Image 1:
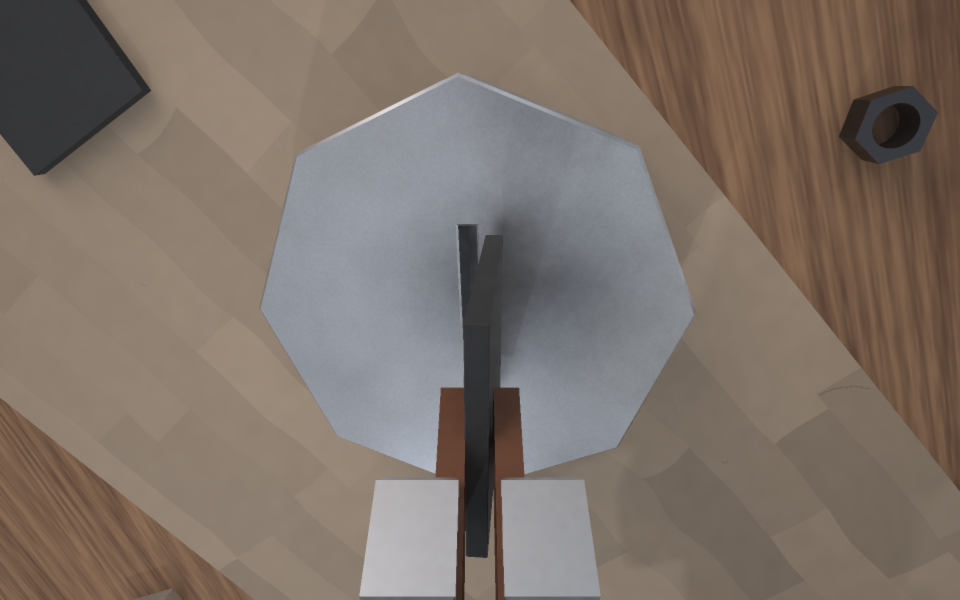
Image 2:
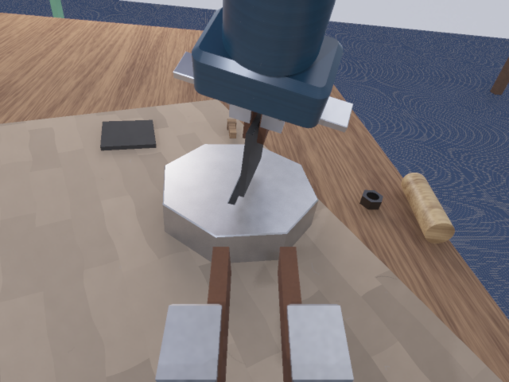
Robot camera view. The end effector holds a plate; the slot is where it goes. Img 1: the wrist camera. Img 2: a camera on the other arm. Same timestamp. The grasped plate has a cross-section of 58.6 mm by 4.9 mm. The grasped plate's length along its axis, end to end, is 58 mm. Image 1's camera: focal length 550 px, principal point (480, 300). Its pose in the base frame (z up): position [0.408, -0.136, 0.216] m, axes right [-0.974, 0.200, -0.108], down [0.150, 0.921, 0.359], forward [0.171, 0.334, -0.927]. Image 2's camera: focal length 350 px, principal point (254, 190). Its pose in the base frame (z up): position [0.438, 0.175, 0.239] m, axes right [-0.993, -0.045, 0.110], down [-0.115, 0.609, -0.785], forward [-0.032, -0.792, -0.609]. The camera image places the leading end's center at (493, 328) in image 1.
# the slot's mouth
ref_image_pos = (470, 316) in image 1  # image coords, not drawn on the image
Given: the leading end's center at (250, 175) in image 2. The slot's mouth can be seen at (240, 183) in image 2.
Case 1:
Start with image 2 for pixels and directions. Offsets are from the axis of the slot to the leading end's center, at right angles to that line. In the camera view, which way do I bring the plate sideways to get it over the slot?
To the left

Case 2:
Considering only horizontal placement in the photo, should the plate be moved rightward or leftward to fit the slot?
It should be moved leftward.

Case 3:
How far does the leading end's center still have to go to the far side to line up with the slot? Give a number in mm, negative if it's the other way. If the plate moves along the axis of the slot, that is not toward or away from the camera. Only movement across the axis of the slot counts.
1.0

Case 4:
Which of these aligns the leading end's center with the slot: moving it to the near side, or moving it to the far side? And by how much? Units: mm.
1.0 mm to the far side

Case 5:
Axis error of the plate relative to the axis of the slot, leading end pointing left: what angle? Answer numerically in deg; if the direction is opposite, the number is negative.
1

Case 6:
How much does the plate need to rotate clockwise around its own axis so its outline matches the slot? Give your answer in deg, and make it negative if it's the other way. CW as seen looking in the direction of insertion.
-2

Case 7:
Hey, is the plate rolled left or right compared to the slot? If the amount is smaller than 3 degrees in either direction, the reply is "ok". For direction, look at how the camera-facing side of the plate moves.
ok

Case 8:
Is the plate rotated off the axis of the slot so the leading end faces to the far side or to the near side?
Far side

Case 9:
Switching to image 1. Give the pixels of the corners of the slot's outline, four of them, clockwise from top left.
(457, 225), (476, 225), (482, 397), (465, 397)

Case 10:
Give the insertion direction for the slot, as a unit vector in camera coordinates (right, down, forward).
[0.11, -0.36, 0.93]

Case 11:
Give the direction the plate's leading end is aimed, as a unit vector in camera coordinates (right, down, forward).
[0.08, -0.39, 0.92]

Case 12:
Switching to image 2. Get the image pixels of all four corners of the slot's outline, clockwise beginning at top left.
(244, 165), (250, 166), (234, 204), (227, 203)

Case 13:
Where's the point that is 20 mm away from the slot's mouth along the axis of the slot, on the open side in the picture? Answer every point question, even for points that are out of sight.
(242, 164)

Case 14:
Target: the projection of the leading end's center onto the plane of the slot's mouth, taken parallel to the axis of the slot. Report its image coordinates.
(249, 185)

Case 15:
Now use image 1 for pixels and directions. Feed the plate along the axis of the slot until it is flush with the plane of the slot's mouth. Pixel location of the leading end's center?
(495, 316)

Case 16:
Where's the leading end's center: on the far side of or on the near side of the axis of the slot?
Near side

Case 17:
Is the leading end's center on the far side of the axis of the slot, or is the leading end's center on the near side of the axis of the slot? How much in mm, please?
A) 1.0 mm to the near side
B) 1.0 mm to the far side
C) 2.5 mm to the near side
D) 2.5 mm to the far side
C
